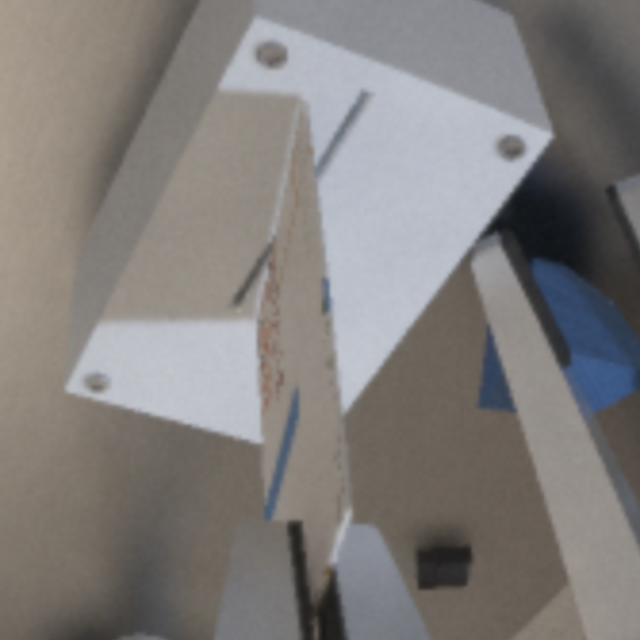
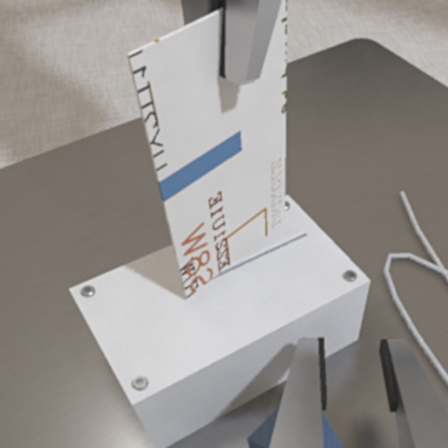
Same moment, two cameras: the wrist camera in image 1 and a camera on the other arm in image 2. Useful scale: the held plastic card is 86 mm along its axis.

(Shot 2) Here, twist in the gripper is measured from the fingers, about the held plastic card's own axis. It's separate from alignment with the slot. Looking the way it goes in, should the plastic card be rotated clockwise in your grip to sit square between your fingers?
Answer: No

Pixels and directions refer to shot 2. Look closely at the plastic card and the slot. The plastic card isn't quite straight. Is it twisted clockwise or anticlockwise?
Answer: anticlockwise

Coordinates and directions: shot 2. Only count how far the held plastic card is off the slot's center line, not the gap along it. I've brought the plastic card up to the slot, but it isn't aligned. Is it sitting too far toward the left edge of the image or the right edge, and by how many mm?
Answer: The left edge, 3.7 mm

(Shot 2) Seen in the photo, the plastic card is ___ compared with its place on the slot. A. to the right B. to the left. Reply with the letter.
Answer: B
